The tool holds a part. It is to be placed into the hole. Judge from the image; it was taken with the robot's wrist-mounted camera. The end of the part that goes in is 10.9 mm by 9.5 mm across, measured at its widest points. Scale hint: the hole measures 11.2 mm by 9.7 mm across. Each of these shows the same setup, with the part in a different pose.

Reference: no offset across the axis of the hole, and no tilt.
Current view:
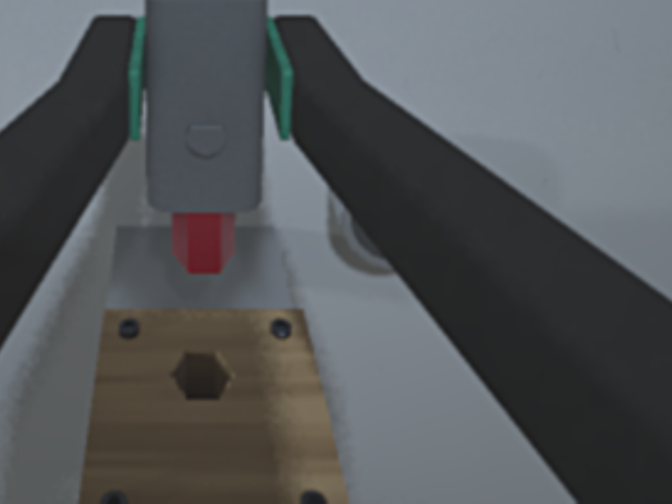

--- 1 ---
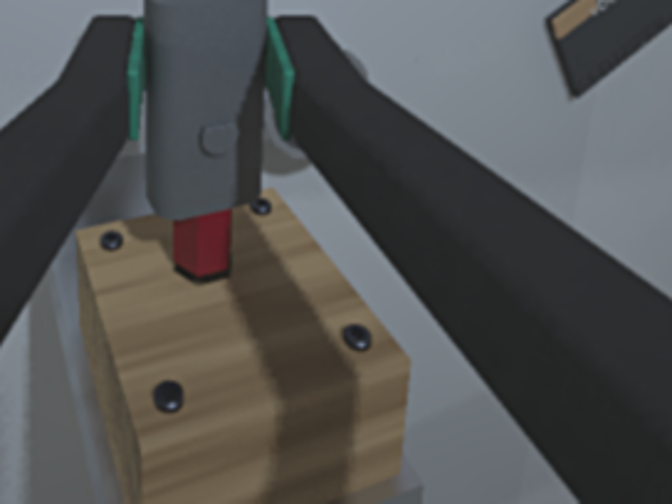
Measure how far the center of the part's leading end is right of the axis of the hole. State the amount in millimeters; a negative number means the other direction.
0.0
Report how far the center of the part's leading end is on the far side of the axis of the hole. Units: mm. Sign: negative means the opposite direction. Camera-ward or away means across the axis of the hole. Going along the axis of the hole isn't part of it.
-0.1
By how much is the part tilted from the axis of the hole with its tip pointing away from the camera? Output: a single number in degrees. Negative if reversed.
0
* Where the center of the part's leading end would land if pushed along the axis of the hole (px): (202, 261)

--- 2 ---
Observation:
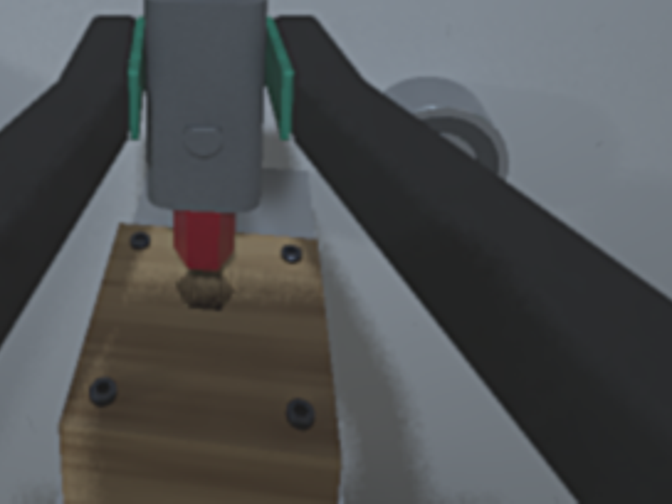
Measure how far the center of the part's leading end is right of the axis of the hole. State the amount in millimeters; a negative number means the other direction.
-0.5
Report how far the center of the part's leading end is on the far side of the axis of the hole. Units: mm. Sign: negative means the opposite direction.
-3.1
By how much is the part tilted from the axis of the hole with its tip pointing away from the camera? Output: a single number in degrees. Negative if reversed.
0
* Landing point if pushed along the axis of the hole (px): (203, 300)

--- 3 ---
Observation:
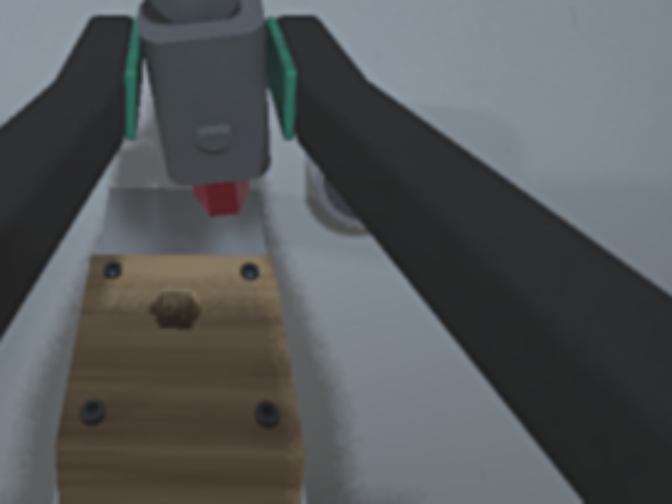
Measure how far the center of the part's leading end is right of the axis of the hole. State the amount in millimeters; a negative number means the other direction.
9.0
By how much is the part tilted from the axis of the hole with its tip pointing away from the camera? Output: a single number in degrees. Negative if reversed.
22
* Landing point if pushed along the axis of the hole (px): (220, 308)

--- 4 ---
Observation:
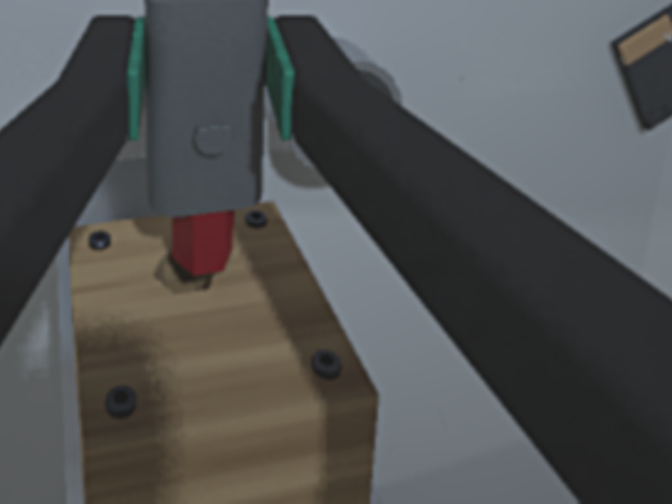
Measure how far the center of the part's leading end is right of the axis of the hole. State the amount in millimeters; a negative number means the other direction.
3.0
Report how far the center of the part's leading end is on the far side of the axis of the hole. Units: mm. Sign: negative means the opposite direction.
1.1
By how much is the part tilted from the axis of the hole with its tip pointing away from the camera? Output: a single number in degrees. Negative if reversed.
0
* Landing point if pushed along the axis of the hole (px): (202, 265)

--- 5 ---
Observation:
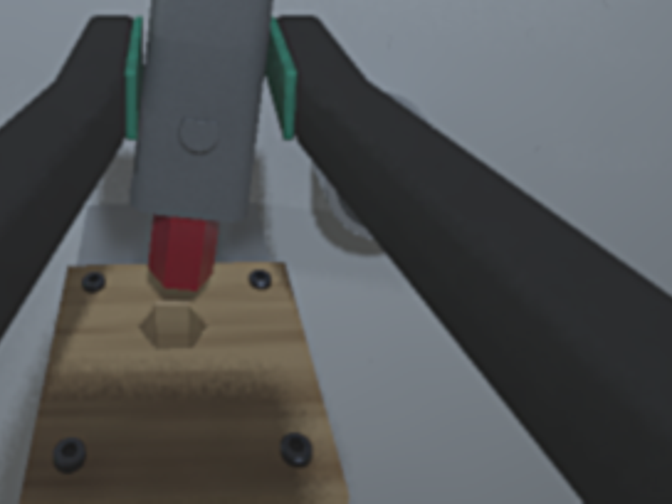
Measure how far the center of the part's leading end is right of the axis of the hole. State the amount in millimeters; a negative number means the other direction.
1.2
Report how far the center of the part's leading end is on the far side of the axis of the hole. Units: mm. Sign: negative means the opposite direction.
1.1
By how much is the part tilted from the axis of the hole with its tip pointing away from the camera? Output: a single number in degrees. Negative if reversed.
-6
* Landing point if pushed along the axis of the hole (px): (180, 319)
